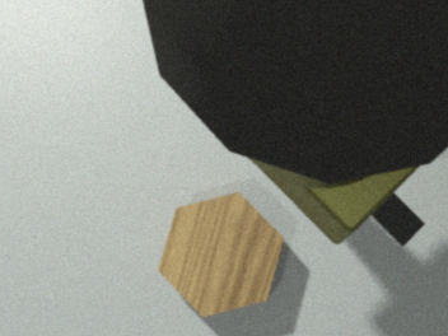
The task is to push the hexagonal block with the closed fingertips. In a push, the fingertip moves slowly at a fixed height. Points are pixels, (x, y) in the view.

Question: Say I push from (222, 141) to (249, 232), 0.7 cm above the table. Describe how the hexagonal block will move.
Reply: It slides, and turns clockwise by about 35° (seen from above).
